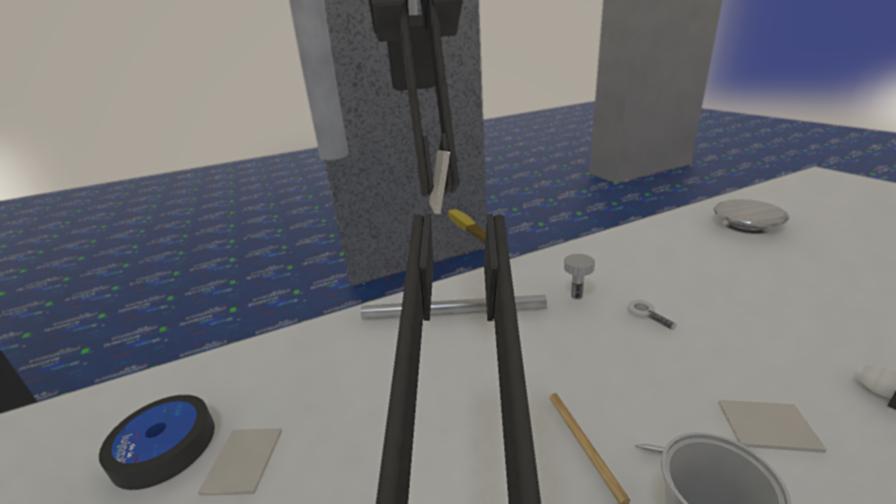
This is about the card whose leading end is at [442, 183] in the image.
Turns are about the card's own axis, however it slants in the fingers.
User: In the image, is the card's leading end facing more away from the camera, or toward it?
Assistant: Toward
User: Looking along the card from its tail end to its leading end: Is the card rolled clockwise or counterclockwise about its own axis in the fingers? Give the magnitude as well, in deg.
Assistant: 15° counterclockwise
